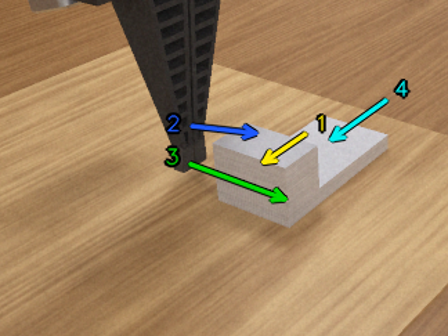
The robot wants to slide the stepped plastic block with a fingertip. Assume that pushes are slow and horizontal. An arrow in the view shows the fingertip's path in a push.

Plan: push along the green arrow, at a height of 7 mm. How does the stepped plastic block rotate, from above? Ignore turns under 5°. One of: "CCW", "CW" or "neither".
CCW
